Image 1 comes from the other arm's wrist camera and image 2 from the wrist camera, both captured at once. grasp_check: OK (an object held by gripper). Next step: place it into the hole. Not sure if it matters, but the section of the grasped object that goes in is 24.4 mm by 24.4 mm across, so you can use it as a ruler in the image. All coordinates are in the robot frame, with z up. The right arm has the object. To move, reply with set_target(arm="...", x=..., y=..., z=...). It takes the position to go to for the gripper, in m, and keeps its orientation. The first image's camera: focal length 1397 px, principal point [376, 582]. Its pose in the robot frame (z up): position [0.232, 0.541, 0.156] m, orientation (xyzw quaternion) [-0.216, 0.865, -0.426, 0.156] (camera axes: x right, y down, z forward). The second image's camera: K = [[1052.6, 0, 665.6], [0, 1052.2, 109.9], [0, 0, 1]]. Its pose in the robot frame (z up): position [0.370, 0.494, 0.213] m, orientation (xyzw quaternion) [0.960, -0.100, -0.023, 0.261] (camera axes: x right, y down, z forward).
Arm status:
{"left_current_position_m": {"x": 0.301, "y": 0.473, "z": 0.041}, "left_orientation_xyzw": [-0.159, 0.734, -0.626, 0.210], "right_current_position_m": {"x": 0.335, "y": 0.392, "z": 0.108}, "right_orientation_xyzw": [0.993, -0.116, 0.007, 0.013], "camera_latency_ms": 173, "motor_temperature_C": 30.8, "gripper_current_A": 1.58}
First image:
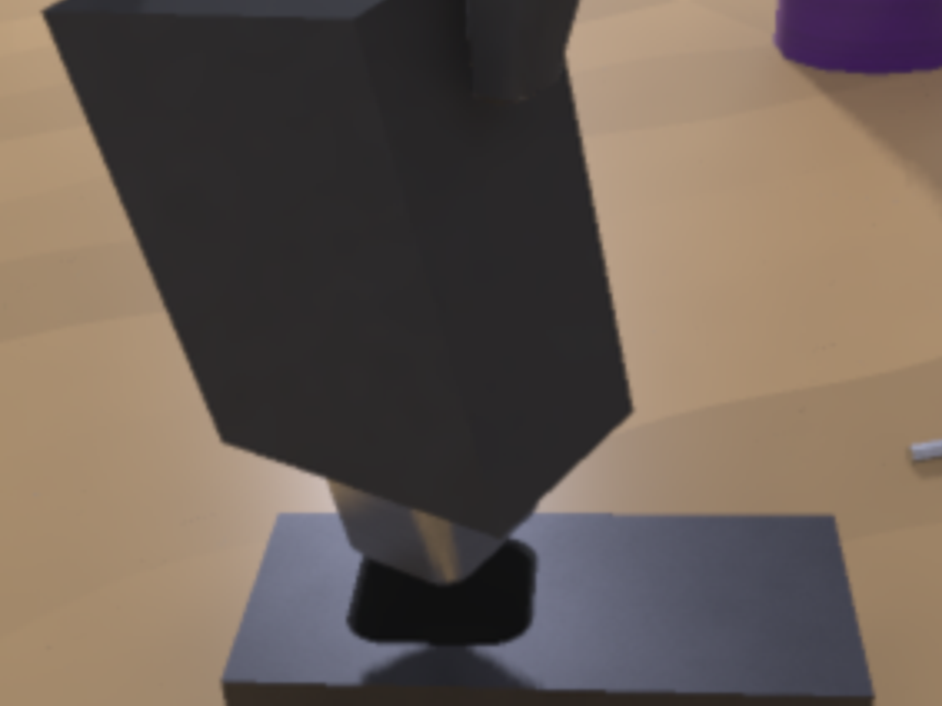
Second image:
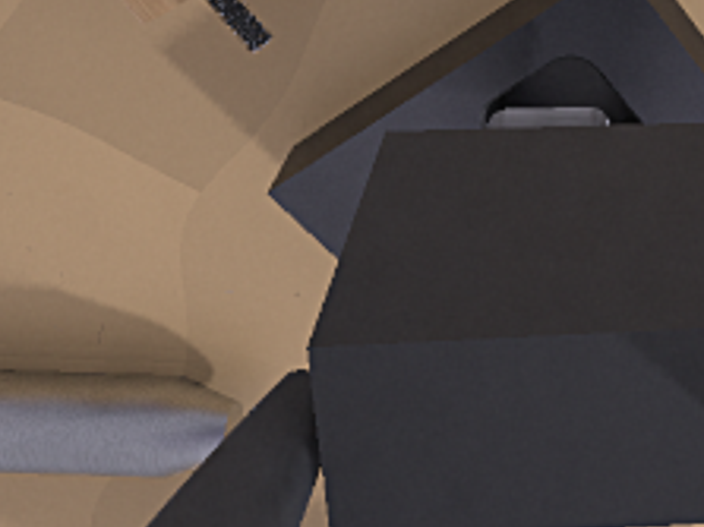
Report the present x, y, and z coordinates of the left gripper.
{"x": 0.301, "y": 0.473, "z": 0.041}
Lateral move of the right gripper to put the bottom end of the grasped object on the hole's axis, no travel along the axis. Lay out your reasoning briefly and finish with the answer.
Now at {"x": 0.335, "y": 0.392, "z": 0.108}
Move by {"x": 0.002, "y": -0.001, "z": 0.000}
x: 0.335 + 0.002 = 0.337
y: 0.392 - 0.001 = 0.391
z: 0.108 + 0.000 = 0.108
Answer: set_target(arm="right", x=0.337, y=0.391, z=0.108)
